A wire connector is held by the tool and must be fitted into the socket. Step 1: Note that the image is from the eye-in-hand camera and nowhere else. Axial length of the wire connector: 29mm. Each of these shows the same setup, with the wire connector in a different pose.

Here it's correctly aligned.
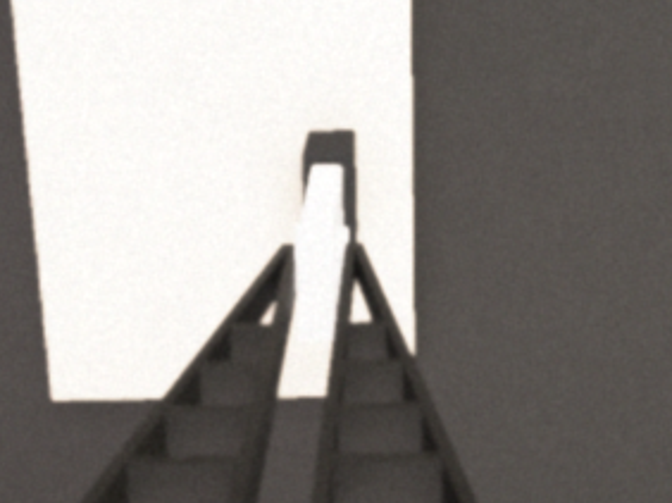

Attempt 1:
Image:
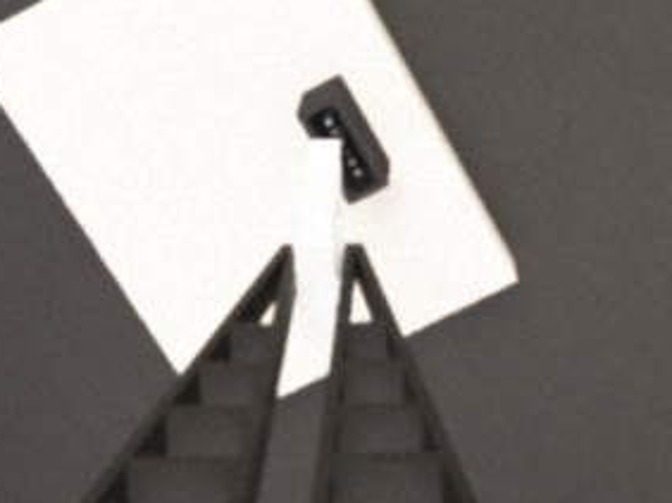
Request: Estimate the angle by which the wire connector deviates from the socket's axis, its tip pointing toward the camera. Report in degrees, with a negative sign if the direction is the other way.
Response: 12.9

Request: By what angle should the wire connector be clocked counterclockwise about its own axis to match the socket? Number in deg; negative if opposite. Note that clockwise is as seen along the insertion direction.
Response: 27.6

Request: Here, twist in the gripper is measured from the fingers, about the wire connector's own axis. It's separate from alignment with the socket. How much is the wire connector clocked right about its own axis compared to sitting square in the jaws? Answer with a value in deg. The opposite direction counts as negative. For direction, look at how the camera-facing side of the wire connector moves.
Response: 0.0

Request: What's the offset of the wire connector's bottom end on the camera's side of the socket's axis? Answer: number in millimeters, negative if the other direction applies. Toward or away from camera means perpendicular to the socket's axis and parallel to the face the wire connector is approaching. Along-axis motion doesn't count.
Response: -1.4
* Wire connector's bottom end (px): x=326, y=180
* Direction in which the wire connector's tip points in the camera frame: [-0.03, -0.49, 0.87]
